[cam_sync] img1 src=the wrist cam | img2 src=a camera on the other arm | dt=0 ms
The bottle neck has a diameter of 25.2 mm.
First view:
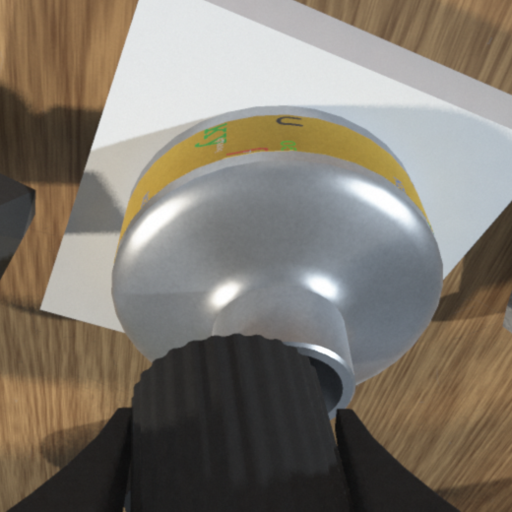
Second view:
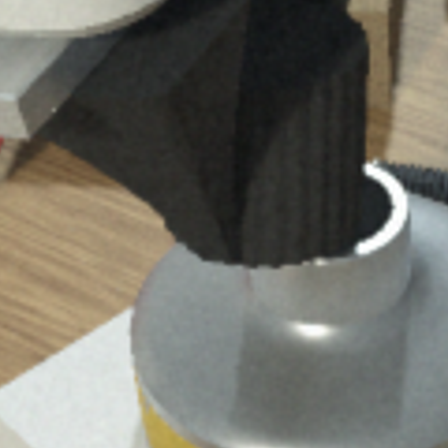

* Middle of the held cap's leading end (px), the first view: [226, 396]
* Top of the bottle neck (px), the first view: [282, 392]
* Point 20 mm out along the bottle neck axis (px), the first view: [291, 505]
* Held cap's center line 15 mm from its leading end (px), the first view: [237, 485]
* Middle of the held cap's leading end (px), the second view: [262, 209]
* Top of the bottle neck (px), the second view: [327, 207]
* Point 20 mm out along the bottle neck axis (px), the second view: [321, 101]
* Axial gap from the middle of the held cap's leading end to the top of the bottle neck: 5.3 mm
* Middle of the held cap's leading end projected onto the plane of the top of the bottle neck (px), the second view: [264, 237]
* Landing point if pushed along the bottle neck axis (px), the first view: [226, 369]
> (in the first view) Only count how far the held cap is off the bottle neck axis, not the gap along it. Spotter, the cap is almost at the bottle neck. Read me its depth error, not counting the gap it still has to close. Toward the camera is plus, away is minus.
+6.5 mm
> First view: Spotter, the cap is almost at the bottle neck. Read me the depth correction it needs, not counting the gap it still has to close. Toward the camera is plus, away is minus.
-6.5 mm
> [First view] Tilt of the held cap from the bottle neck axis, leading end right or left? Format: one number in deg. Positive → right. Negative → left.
-6.8
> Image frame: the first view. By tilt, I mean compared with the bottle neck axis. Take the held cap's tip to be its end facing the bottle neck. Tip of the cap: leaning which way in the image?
Left
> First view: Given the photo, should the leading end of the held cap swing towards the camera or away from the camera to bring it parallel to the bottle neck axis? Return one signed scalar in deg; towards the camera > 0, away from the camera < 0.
-1.1
